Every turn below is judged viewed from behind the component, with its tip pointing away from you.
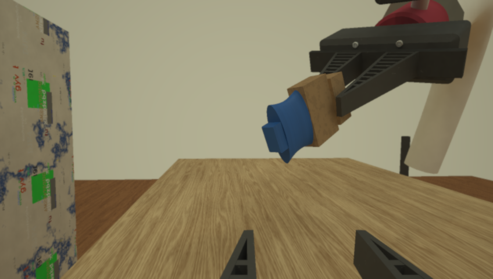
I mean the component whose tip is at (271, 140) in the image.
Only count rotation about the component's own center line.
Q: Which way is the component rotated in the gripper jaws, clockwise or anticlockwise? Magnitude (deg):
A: 12° clockwise
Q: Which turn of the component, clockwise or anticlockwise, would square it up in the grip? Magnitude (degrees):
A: 12° anticlockwise
